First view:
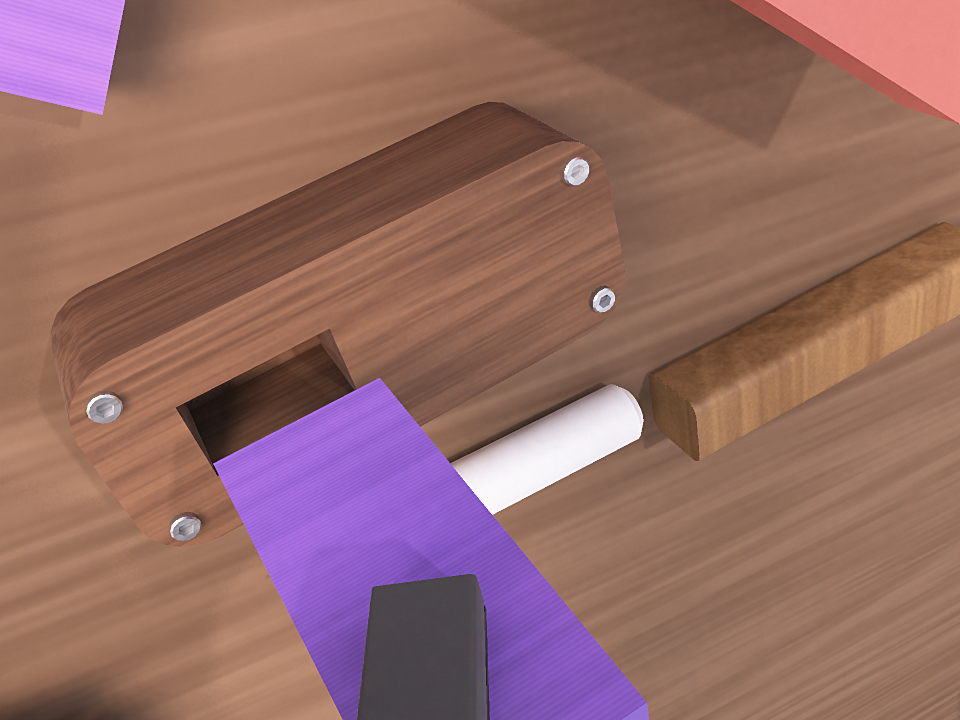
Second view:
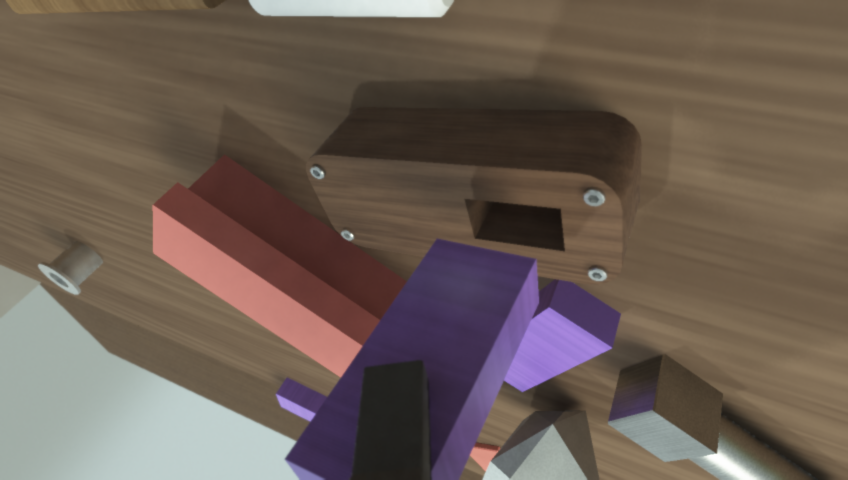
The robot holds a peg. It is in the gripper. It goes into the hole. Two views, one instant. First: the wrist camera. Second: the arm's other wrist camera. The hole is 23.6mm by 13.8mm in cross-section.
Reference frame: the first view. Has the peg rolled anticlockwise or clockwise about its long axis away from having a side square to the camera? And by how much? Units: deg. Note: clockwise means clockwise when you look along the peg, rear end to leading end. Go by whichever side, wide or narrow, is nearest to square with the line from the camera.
Clockwise, 6.8 deg
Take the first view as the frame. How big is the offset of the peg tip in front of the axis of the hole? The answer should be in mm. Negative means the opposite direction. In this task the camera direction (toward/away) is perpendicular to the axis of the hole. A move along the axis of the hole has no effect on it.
0.0
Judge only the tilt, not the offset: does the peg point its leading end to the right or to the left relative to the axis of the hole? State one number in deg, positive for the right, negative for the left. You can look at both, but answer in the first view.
-1.5
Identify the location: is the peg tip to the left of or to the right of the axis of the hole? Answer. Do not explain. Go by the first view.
Right
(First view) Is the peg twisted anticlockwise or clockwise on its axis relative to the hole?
Clockwise
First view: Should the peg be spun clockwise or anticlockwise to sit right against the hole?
anticlockwise
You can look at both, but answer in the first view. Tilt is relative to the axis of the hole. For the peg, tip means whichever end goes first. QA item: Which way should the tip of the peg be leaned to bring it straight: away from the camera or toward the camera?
The tip should be leaned 3.8° away from the camera.
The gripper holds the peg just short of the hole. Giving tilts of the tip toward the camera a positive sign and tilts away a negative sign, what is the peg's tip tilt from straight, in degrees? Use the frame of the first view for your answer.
+3.8°
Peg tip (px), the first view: (314, 455)
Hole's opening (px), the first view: (273, 403)
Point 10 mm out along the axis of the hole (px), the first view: (294, 439)
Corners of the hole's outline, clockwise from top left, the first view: (175, 407), (329, 328), (361, 399), (217, 476)
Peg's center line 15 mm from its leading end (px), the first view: (360, 526)
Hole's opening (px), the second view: (514, 224)
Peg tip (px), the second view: (487, 270)
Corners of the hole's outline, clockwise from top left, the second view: (464, 198), (560, 208), (565, 251), (474, 238)
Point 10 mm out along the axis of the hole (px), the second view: (500, 254)
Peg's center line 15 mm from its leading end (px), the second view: (459, 319)
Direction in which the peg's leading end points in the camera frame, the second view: [0.46, -0.64, 0.61]
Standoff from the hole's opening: 15.2 mm
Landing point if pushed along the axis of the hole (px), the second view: (509, 224)
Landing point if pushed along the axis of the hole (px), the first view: (280, 398)
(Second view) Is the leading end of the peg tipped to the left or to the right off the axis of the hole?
Right
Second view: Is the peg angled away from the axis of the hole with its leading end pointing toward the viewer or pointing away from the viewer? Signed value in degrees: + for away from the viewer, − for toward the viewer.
2.6
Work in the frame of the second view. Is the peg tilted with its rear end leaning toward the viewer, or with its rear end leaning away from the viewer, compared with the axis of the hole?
Toward
